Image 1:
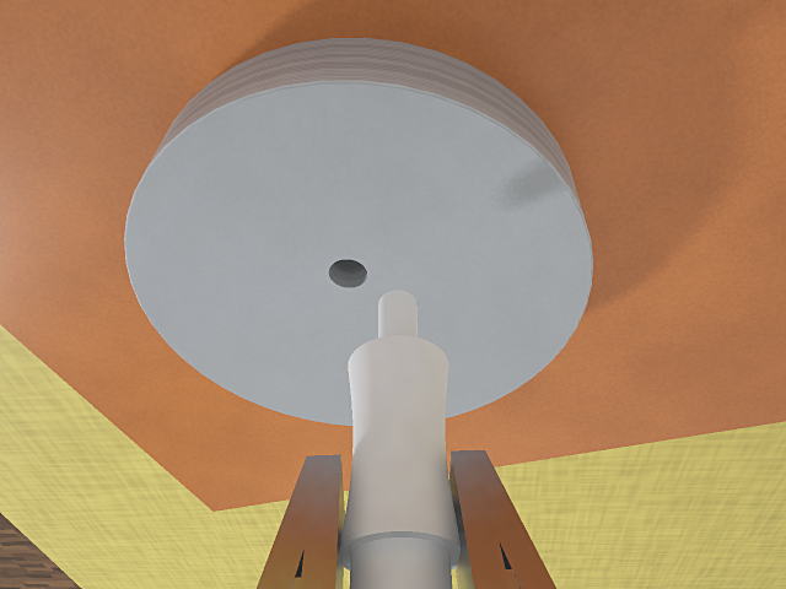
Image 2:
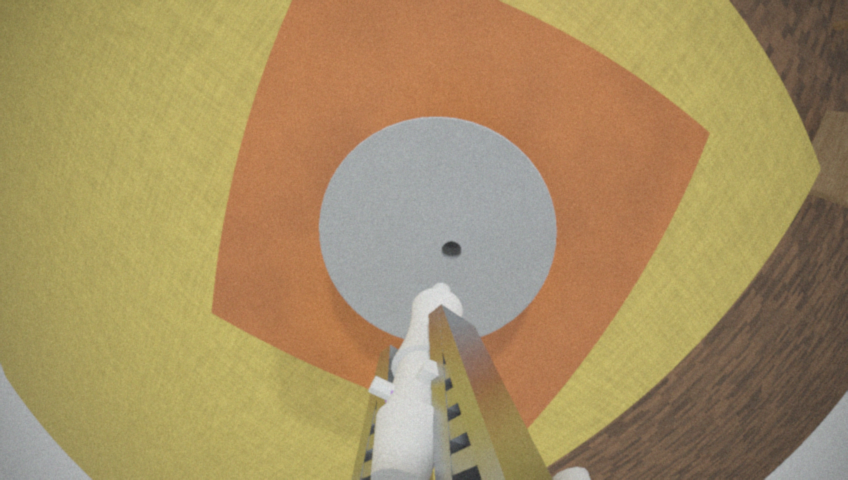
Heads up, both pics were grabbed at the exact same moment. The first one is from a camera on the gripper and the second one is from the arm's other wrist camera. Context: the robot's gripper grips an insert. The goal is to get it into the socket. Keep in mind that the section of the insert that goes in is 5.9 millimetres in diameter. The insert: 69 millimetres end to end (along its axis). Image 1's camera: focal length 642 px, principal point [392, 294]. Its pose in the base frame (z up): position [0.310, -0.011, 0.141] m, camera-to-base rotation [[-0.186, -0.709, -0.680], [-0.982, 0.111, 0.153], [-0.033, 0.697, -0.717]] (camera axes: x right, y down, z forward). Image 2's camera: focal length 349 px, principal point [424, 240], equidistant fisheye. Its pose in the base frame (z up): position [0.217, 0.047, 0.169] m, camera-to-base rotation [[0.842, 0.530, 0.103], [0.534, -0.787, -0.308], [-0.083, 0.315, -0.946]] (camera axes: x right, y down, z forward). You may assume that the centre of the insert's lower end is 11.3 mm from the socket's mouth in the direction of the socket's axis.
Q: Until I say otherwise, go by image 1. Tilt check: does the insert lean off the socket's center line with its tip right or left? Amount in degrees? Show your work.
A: Tip at [397, 302]
30 mm back along its center line: [399, 479]
If it were straight, that would be at [390, 474]
The difference has a component of 9.8 px right
At about 8.07 px/mm, that's 9.8 / 8.07 = 1.2 mm
Its back end leans asin(1.2 / 30) = 2° that way, so its tip points left
Final answer: left, 2 degrees
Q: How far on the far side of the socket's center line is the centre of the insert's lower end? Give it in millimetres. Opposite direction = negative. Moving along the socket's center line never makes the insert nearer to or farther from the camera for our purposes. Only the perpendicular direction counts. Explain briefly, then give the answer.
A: Image 1: tip at [397, 302], socket at [348, 273]
Image 2: tip at [441, 291], socket at [451, 250]
Let g be the gap along the axis, d the offset away from image 1's camera, and s the offset to the right in image 1
s ≈ 8.5 mm
In image 1 it looks 3.5 mm out along the axis: 0.68 g + 0.73 d - 0.04 s = 3.5
In image 2 it looks 12.8 mm out along the axis: 0.34 g - 0.7 d + 0.63 s = 12.8
Solving: g = 11.2 mm, d = -5.2 mm
Final answer: -5.2
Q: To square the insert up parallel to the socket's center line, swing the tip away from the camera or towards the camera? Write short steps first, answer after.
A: Tip at [397, 302]
30 mm back along its center line: [399, 479]
If it were straight, that would be at [390, 474]
The difference has a component of 4.8 px away from the camera
At about 4.21 px/mm, that's 4.8 / 4.21 = 1.1 mm
Its back end leans asin(1.1 / 30) = 2° that way, so its tip points towards the camera
Final answer: away
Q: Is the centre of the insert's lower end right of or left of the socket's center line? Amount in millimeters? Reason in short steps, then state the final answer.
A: Tip at [397, 302], socket at [348, 273]
Gap along the axis ≈ 11.3 mm
Pushed straight in, it lands at [399, 255]
Its miss has a component of 49.7 px right
Scale that way ≈ 5.83 px/mm
Offset = 49.7 / 5.83 = 8.5 mm
Final answer: right, 8.5 mm
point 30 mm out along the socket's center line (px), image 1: [330, 417]
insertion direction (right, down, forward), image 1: [0.03, -0.70, 0.72]
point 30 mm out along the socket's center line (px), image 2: [450, 290]
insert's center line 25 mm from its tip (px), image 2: [431, 334]
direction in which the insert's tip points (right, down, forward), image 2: [0.14, -0.31, 0.94]
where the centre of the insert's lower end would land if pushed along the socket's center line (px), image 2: [442, 276]
